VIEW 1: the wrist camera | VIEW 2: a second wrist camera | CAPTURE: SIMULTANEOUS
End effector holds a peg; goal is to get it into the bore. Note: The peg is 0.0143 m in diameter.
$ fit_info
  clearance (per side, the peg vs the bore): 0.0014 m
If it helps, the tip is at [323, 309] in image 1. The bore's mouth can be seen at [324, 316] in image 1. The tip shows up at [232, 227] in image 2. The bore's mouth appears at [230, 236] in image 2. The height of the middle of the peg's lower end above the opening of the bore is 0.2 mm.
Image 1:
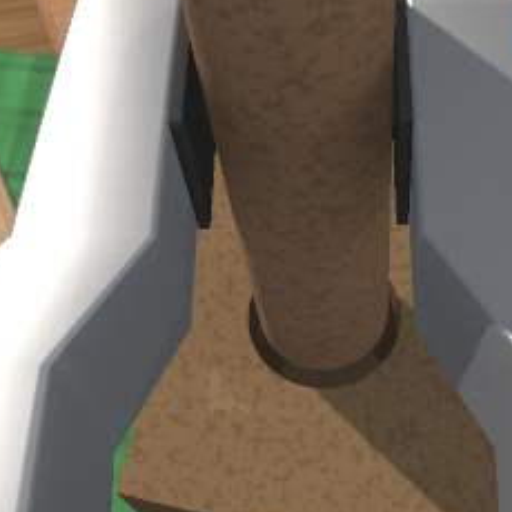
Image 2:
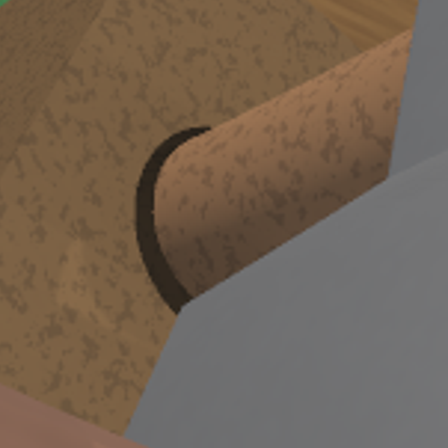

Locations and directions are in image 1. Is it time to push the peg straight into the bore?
Yes. It's lined up and straight, so slide it straight in.
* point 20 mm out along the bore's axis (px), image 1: [314, 236]
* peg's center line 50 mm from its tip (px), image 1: [293, 34]
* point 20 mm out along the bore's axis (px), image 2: [420, 156]
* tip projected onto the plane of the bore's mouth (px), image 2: [231, 227]
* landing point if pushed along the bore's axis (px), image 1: [323, 310]
